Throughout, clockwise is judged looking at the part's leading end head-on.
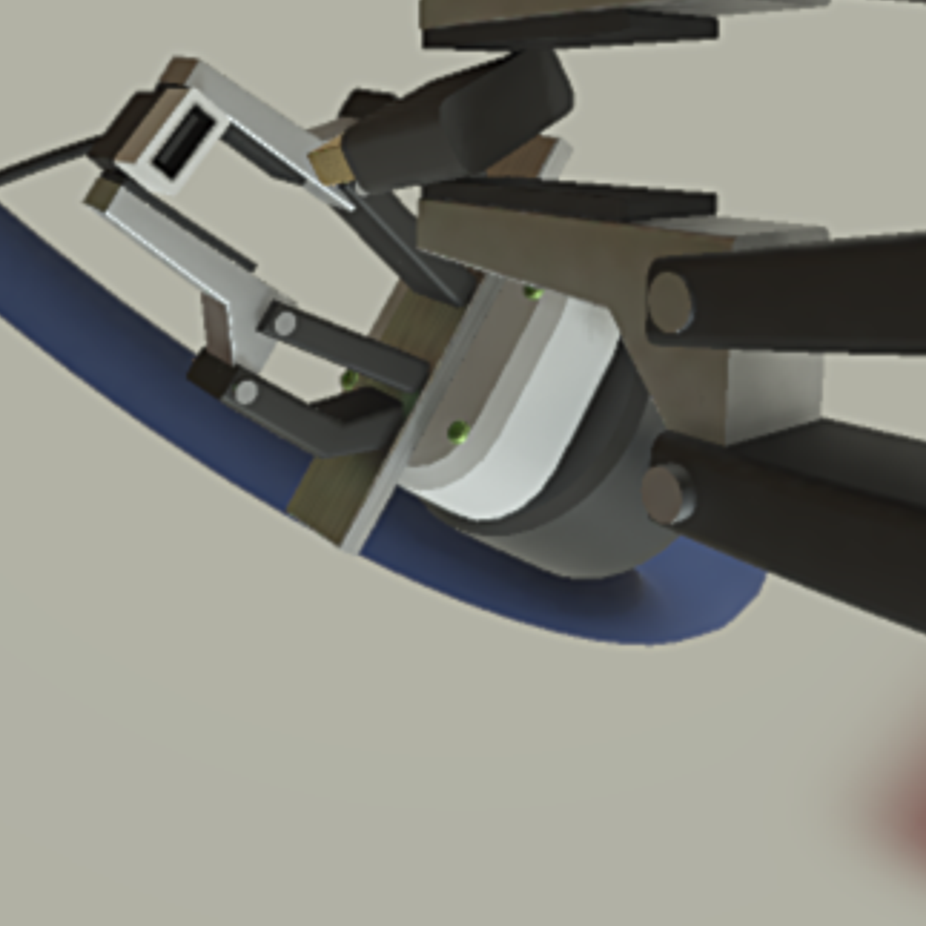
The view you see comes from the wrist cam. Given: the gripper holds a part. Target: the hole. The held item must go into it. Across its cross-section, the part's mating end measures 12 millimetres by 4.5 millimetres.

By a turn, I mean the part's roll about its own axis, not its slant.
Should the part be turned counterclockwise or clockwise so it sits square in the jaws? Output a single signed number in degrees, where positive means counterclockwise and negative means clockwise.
25
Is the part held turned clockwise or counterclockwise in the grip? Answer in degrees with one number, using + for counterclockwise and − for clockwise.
-25
